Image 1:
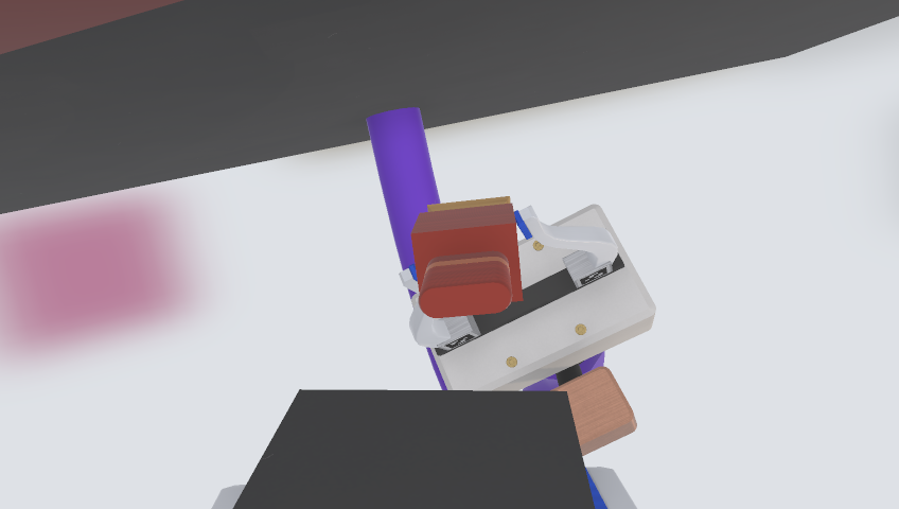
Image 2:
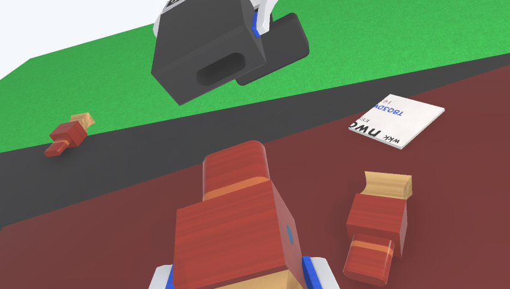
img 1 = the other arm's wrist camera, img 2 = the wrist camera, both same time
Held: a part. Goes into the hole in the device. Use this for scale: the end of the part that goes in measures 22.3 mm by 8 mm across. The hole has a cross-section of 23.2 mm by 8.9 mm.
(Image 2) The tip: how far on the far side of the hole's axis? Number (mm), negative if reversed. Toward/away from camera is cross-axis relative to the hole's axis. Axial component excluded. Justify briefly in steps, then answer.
Image 2: tip at (233, 154), hole at (220, 69)
Image 1: tip at (464, 300), hole at (458, 427)
Let g be the gap along the axis, d the offset away from image 2's camera, and s the offset to the right in image 2
s ≈ 2.3 mm
In image 2 it looks 28.4 mm out along the axis: 0.55 g + 0.83 d - 0.01 s = 28.4
In image 1 it looks -0.7 mm across the axis (right is positive): -0.52 d + 0.86 s = -0.7
Solving: g = 43.9 mm, d = 5.1 mm
Answer: 5.1
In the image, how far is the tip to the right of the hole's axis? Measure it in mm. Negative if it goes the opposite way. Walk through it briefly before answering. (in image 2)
Tip at (233, 154), hole at (220, 69)
Gap along the axis ≈ 43.5 mm
Pushed straight in, it lands at (226, 80)
Its miss has a component of 5.5 px to the right
Scale that way ≈ 2.38 px/mm
Offset = 5.5 / 2.38 = 2.3 mm
Answer: 2.3
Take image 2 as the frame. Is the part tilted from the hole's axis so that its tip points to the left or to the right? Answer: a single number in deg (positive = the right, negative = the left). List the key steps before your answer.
Tip at (233, 154)
30 mm back along its center line: (239, 231)
If it were straight, that would be at (240, 232)
The difference has a component of 0.5 px to the left
At about 3.53 px/mm, that's 0.5 / 3.53 = 0.1 mm
Its tail end leans asin(0.1 / 30) = 0° that way
Answer: 0
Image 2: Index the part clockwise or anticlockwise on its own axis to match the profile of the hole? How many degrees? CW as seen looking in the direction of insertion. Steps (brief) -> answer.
Across its tip, its midline runs from (206, 164) to (262, 144)
Matched to the hole, that would run from (207, 165) to (260, 143)
So it's rolled about 5° clockwise
Answer: 5° anticlockwise
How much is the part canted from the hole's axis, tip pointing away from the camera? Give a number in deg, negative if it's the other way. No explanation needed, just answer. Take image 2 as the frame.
0
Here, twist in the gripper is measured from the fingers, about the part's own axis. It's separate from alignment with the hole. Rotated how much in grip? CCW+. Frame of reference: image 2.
+22°
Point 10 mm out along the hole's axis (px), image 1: (460, 396)
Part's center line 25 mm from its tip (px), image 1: (467, 266)
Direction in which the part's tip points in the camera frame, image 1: [-0.06, 0.31, -0.95]
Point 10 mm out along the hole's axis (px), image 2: (221, 84)
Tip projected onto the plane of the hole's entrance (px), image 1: (456, 397)
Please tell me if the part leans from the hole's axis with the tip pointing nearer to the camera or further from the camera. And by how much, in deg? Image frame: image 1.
0°
